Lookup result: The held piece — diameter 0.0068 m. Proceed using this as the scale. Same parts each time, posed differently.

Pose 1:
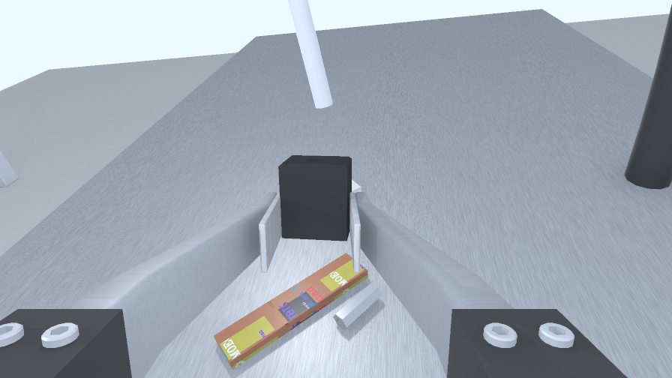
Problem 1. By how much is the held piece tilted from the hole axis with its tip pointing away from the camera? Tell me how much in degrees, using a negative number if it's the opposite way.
11
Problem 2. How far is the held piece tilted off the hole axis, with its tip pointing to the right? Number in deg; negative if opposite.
13
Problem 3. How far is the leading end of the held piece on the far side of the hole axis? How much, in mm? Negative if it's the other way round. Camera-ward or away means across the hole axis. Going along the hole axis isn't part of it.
3.5
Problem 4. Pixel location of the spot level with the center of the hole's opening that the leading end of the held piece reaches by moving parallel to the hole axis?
(324, 157)

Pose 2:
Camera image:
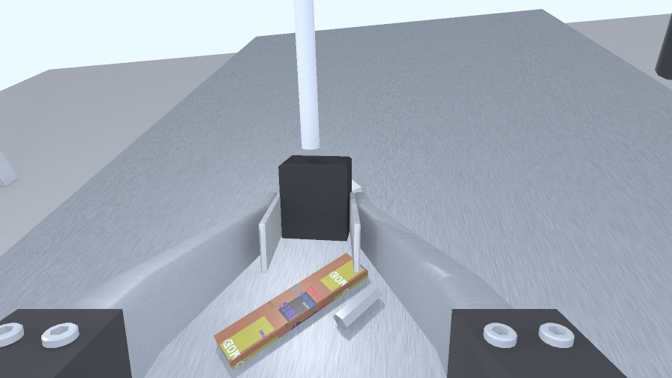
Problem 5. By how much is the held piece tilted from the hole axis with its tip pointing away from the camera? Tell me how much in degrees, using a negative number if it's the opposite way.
3
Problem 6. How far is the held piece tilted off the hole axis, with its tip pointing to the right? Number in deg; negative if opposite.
1
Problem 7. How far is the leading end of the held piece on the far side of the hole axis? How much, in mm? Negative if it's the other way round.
-1.1
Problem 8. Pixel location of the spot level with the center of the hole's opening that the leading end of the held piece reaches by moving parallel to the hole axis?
(311, 160)

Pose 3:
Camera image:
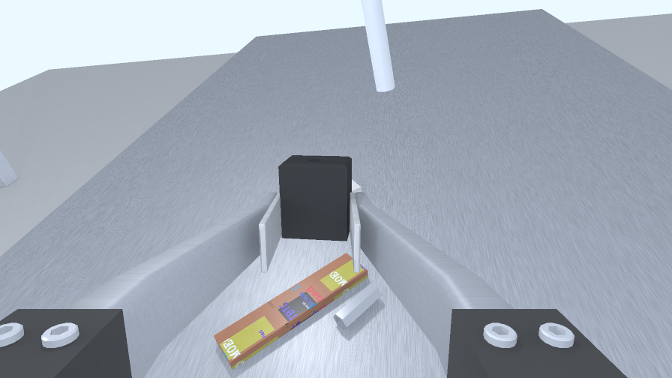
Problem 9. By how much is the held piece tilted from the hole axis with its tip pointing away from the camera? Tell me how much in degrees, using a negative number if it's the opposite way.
15
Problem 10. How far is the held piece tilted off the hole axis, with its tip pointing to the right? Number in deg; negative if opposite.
12
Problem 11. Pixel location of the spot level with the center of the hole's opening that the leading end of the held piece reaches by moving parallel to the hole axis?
(383, 159)

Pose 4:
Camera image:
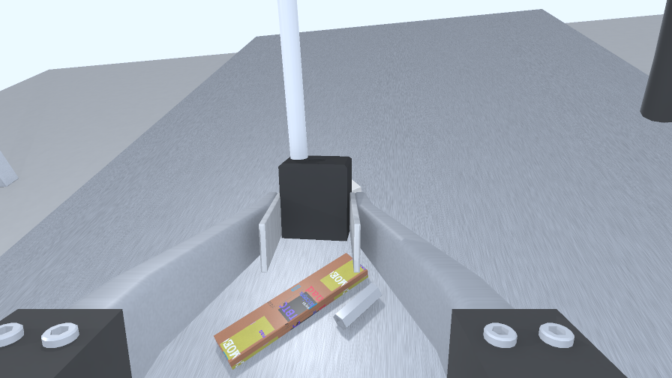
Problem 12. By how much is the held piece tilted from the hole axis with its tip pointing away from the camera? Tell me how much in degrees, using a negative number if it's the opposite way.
3
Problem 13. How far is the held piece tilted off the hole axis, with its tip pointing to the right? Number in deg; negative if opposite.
3
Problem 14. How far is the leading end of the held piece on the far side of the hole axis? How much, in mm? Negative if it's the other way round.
2.5
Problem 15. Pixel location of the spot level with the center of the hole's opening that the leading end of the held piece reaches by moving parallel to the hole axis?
(299, 158)

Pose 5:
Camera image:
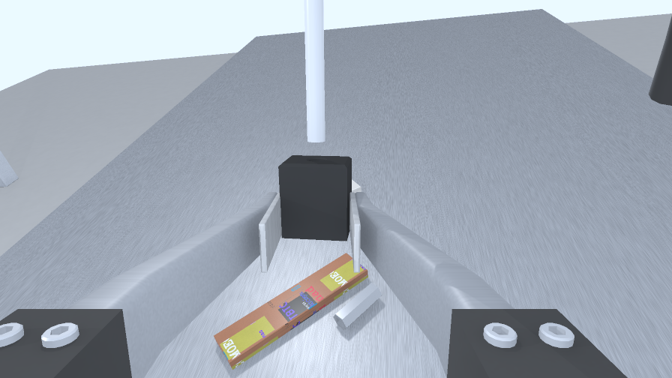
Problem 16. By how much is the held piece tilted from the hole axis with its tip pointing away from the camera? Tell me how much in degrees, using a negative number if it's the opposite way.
0
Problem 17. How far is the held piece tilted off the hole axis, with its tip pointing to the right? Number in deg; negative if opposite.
0
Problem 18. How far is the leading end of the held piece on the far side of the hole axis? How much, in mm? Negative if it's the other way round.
0.0
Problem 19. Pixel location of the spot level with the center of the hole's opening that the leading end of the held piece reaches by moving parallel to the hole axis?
(316, 159)

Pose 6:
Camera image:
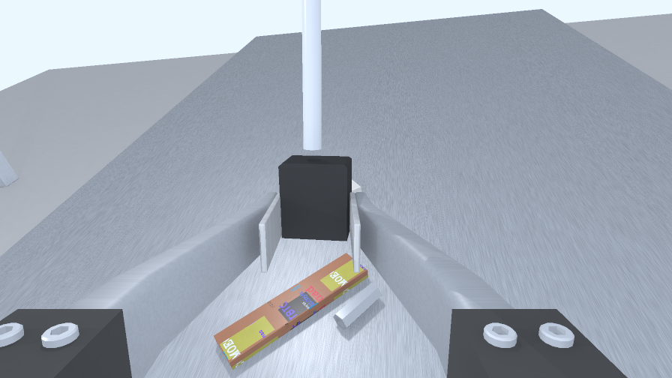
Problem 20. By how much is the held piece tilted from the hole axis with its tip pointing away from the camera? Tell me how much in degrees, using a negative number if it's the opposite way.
-1
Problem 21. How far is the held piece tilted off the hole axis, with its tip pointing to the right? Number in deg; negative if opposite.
-1
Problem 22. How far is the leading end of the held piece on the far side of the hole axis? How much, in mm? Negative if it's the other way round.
-1.3
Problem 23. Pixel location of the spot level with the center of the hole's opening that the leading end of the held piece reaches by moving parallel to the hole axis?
(312, 160)

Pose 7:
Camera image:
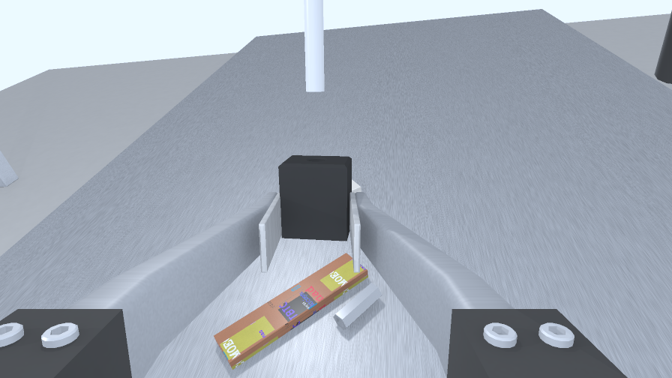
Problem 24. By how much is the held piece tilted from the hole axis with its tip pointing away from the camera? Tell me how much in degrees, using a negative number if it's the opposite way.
0
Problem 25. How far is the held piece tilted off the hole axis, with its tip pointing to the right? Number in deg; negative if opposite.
0
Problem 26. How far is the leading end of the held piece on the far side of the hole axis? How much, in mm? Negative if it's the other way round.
0.0
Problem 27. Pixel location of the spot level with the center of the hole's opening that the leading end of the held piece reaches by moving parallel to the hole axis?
(316, 159)

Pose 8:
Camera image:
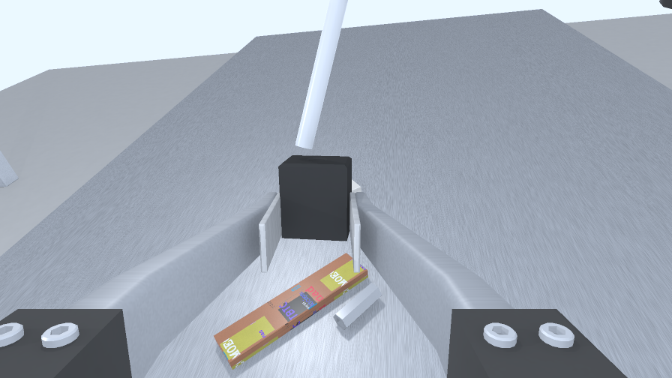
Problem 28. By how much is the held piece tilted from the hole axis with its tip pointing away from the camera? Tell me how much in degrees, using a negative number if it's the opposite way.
-5
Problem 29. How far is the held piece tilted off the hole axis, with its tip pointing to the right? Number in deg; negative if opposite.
-15
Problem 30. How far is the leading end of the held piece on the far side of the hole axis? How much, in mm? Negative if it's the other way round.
3.9
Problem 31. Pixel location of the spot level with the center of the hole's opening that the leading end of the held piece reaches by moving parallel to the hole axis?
(303, 157)
